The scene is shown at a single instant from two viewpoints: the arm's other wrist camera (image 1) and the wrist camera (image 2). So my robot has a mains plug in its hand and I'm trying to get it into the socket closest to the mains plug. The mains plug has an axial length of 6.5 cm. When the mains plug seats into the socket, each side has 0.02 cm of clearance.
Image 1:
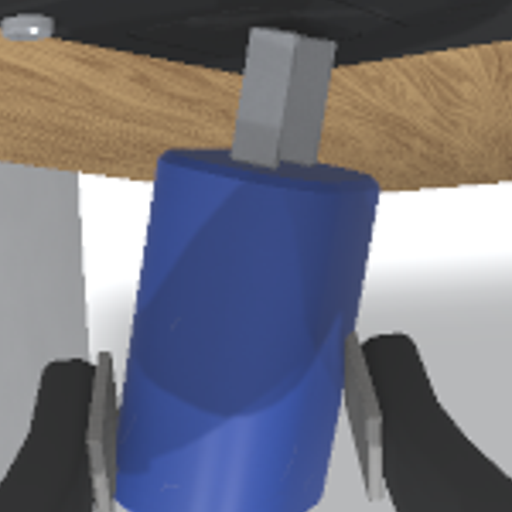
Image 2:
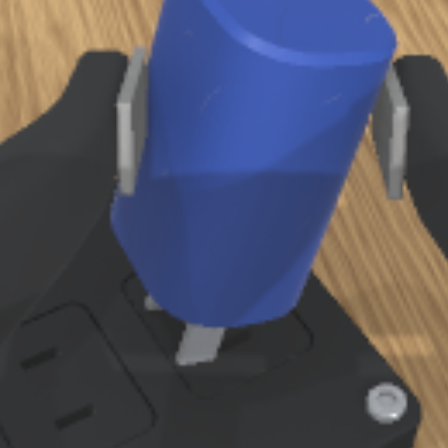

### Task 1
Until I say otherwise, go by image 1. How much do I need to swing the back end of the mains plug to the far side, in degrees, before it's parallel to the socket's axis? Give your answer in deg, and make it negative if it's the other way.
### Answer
-10
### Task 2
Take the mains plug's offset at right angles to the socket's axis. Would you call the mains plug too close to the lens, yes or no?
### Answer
Yes
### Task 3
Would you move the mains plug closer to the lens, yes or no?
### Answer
No
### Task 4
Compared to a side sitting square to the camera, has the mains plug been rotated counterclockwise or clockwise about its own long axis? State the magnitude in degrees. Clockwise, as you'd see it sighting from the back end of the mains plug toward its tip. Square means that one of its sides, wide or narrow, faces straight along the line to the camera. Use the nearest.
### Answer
counterclockwise, 23 degrees
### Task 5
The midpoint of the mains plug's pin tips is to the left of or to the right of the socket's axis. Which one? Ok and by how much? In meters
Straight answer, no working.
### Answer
right, 0.0063 m
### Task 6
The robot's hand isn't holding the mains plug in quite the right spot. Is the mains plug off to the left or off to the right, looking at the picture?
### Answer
It's off to the right.
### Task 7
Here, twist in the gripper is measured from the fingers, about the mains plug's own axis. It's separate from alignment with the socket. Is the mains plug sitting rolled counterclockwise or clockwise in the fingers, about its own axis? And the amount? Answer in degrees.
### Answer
counterclockwise, 28 degrees
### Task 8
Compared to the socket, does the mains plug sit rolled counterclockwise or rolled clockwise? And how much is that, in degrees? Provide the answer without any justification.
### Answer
clockwise, 6 degrees
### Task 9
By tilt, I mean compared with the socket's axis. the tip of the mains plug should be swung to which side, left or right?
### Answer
left
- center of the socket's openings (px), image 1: (248, 34)
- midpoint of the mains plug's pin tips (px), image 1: (295, 33)
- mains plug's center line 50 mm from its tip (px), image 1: (234, 395)
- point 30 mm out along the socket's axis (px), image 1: (263, 254)
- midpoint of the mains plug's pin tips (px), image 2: (178, 332)
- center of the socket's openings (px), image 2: (216, 312)
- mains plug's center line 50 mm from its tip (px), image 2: (257, 84)
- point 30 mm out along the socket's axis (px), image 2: (218, 196)
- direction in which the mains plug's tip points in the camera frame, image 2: [-0.23, 0.82, 0.53]
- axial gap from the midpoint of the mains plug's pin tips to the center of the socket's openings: 0.0013 m
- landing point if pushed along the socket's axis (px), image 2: (178, 337)
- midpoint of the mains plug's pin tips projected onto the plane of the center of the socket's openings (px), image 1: (294, 24)
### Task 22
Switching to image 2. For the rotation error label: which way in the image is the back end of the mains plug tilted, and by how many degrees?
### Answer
Right, 13°
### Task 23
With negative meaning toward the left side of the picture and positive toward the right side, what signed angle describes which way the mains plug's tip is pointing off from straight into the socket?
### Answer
-13°
